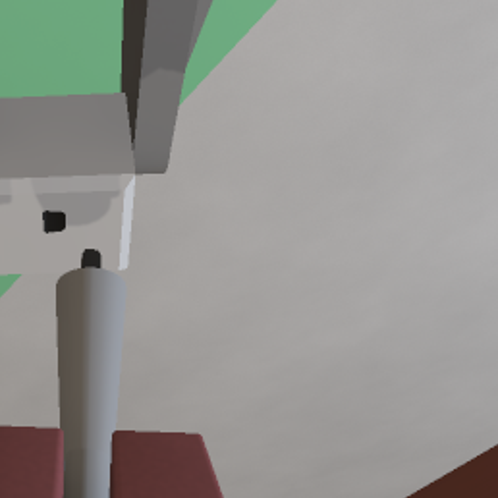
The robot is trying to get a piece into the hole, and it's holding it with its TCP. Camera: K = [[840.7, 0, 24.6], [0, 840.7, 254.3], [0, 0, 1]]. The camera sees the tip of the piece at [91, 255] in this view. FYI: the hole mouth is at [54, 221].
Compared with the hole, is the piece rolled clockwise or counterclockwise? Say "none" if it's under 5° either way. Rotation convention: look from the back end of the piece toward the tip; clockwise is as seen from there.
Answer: none

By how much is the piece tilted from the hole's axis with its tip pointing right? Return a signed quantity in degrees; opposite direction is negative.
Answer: +4.4

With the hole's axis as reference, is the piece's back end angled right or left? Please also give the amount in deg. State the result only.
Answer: Left, 4.4°

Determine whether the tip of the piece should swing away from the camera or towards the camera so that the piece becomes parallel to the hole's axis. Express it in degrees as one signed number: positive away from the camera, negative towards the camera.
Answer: -0.8

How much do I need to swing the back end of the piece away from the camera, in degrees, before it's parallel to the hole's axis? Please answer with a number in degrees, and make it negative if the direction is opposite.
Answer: +0.8
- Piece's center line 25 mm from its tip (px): [87, 443]
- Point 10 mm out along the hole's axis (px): [56, 285]
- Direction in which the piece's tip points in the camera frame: [0.07, -0.78, 0.62]
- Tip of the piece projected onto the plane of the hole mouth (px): [89, 221]
